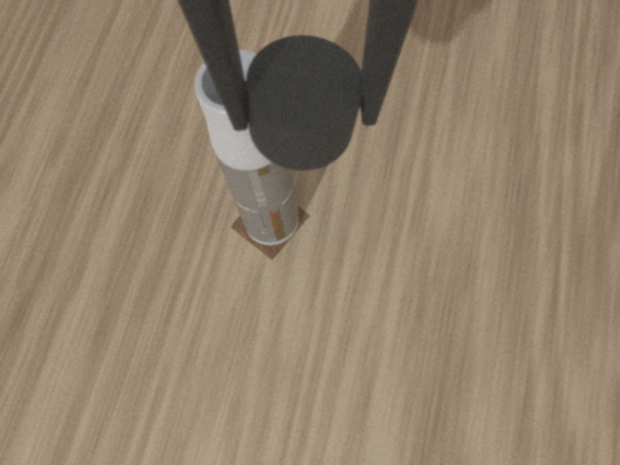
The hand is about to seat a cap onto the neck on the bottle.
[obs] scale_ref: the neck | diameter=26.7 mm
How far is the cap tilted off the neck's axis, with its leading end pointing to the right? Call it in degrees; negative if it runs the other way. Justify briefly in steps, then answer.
Leading end at (301,124)
20 mm back along its center line: (305,84)
If it were straight, that would be at (296,84)
The difference has a component of 8.0 px to the right
At about 3.64 px/mm, that's 8.0 / 3.64 = 2.2 mm
Its back end leans asin(2.2 / 20) = 6° that way, so its leading end points to the left
Answer: -6

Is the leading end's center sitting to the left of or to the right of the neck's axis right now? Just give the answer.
right

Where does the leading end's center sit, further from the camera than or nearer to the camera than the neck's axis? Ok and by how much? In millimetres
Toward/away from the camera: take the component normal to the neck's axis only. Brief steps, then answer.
Leading end at (301,124), neck at (233,79)
Gap along the axis ≈ 7.0 mm
Pushed straight on, it lands at (302,136)
Its miss has a component of 69.1 px nearer to the camera
Scale that way ≈ 2.54 px/mm
Offset = 69.1 / 2.54 = 27.2 mm
Answer: nearer, 27.2 mm

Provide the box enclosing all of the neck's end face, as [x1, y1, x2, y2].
[196, 49, 270, 111]

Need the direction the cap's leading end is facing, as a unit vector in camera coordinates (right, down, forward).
[-0.06, 0.38, 0.92]

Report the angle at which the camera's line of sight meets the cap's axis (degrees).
33°

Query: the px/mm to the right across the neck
3.0

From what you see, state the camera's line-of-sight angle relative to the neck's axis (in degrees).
39°
